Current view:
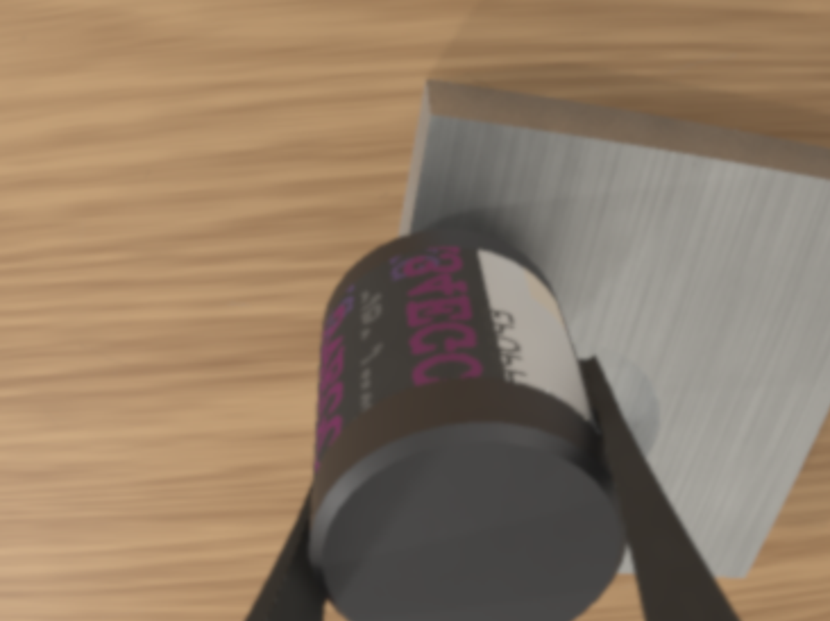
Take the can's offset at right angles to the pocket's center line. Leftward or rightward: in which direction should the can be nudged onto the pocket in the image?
Rightward
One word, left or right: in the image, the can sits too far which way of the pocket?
left
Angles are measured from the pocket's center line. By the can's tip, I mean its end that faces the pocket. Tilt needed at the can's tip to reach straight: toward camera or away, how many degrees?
Toward, 3°
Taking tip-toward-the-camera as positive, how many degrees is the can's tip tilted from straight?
-3 degrees
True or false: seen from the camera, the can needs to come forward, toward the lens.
False
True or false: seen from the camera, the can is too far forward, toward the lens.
True
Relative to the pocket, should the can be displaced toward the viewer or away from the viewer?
Away from the viewer
